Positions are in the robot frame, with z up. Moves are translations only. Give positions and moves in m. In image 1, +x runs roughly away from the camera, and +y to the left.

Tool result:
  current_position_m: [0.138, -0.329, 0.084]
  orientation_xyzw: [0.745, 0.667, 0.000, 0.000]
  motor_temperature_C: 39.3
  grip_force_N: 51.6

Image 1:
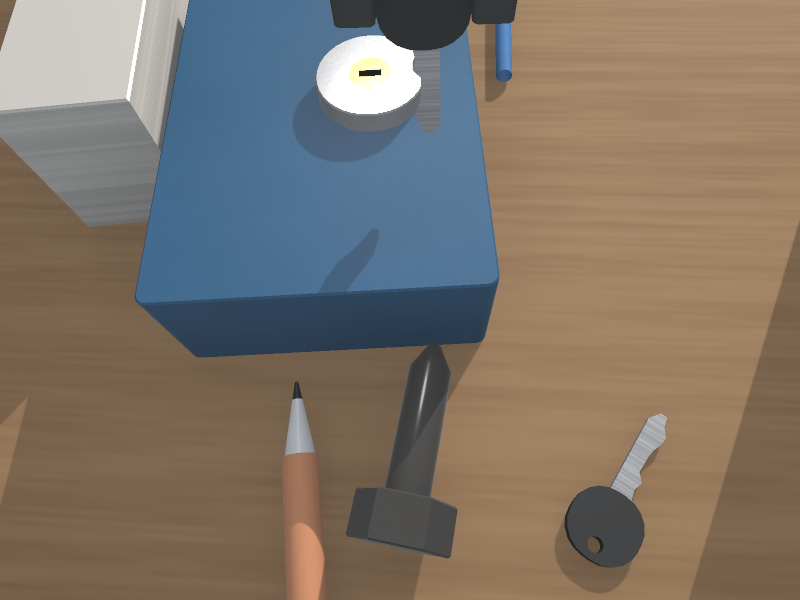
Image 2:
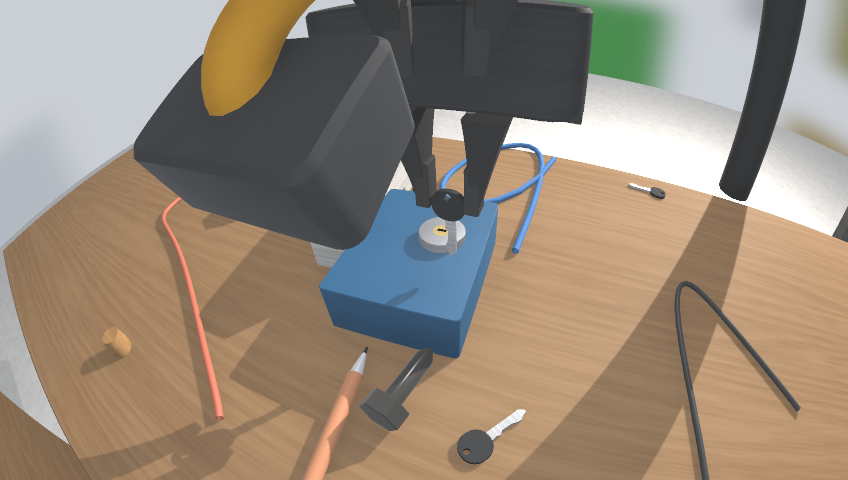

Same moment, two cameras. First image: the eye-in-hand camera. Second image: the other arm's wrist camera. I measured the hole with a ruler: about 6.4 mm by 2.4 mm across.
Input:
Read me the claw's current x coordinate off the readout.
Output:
0.138
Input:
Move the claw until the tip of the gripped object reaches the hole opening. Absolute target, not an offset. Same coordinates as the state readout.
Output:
[0.167, -0.316, 0.078]
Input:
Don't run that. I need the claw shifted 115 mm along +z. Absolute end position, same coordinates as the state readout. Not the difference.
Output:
[0.138, -0.329, 0.199]
